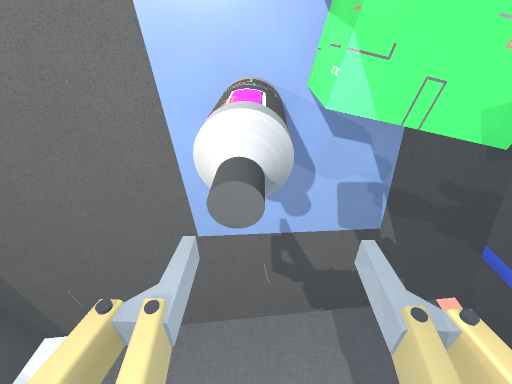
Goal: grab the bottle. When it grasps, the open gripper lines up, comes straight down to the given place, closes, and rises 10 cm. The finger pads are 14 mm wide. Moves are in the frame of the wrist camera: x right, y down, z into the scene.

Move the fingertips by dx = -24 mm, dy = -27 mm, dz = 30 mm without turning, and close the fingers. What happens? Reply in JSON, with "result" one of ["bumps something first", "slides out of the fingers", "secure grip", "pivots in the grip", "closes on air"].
{"result": "secure grip"}

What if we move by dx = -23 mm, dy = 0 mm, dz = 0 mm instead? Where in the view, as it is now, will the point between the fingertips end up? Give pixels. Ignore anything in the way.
(226, 250)

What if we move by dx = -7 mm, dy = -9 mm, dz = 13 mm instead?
(261, 226)
